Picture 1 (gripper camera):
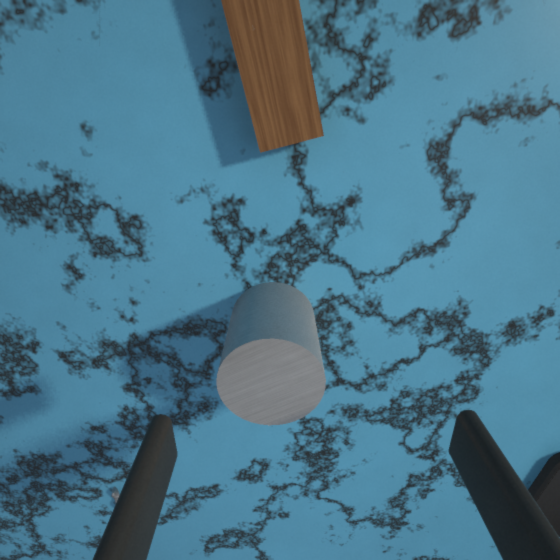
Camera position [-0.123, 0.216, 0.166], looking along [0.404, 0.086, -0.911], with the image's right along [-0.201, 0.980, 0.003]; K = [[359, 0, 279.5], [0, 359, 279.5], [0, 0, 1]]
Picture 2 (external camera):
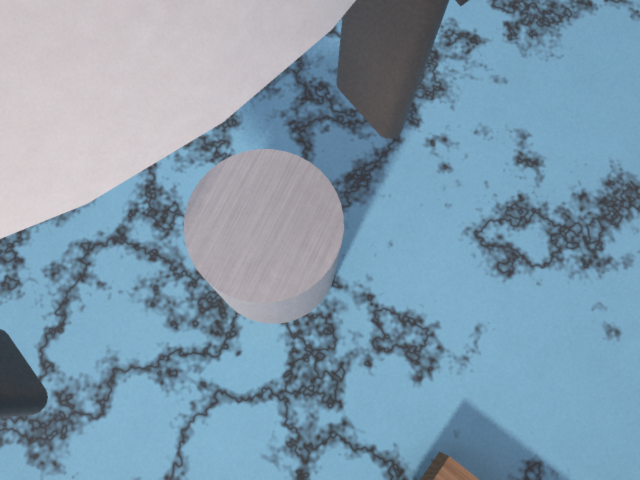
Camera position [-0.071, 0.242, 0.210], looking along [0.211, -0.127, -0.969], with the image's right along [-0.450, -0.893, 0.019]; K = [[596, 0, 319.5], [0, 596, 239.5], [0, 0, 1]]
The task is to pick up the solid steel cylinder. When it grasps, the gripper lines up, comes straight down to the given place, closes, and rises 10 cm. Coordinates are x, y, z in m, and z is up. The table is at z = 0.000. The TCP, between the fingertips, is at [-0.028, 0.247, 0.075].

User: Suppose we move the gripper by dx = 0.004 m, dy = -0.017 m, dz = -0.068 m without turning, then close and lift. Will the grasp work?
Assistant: Yes

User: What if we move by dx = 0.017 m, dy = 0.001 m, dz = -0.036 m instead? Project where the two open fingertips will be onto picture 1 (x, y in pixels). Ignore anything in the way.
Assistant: [196, 397] and [404, 394]

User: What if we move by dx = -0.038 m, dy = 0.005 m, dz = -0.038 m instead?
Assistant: [222, 292] and [459, 288]

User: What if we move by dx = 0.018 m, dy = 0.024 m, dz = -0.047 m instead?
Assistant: [247, 390] and [440, 387]

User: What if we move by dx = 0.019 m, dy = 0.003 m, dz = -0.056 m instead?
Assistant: [207, 373] and [394, 370]

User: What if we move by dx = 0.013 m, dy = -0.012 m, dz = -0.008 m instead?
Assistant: [147, 438] and [399, 434]

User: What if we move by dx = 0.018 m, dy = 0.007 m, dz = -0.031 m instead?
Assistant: [205, 410] and [418, 407]

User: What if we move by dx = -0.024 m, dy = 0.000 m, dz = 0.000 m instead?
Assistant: [182, 380] and [479, 376]

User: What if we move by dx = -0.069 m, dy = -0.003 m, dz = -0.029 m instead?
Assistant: [206, 219] and [485, 215]
